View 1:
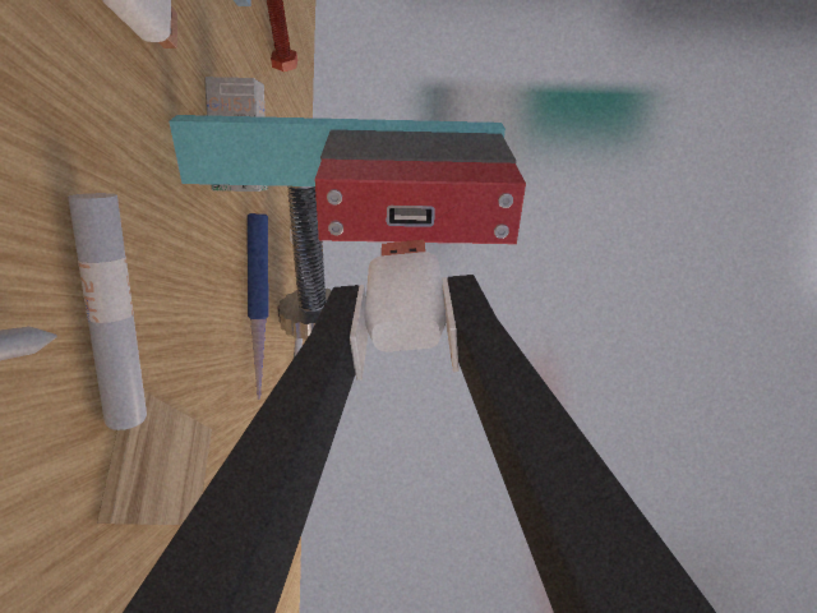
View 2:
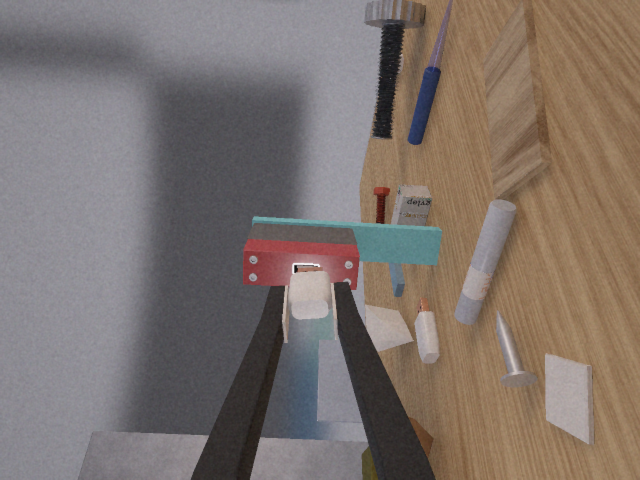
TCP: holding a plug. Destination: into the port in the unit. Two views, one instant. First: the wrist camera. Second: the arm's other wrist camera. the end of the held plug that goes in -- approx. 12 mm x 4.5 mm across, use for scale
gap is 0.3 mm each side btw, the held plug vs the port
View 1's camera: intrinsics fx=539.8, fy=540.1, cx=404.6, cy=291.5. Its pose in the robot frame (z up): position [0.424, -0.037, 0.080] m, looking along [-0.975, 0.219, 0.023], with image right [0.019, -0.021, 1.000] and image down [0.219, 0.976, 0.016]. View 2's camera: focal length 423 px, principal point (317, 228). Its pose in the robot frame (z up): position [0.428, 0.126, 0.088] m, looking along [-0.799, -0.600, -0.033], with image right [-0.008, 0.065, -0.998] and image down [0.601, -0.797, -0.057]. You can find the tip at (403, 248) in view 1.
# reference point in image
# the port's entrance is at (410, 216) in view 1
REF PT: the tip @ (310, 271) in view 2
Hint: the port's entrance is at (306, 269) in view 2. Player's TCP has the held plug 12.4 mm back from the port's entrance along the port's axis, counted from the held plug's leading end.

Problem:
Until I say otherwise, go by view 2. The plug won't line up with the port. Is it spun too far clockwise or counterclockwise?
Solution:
It's spun 7° too far counterclockwise.

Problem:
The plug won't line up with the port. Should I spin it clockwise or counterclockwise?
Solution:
Spin it 7° clockwise.

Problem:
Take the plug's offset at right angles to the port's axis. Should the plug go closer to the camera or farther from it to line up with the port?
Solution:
Farther

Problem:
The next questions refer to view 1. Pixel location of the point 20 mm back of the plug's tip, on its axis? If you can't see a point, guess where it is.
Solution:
(404, 286)

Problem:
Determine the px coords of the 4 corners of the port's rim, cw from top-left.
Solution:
(389, 207), (432, 208), (431, 224), (389, 223)

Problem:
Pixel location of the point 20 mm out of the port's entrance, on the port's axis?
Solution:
(412, 248)

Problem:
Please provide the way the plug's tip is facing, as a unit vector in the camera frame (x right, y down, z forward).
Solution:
[-0.01, -0.54, 0.84]

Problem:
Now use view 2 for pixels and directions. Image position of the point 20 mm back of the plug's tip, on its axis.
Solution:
(310, 288)

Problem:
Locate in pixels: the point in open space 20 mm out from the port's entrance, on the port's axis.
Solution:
(305, 285)

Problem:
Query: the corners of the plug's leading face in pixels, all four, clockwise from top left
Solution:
(297, 268), (322, 266), (322, 274), (298, 276)

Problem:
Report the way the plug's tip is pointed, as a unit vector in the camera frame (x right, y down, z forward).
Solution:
[-0.01, -0.29, 0.96]

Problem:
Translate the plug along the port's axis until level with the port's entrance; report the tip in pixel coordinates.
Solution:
(310, 262)

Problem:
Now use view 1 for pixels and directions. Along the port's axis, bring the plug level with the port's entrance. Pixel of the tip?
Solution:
(403, 228)
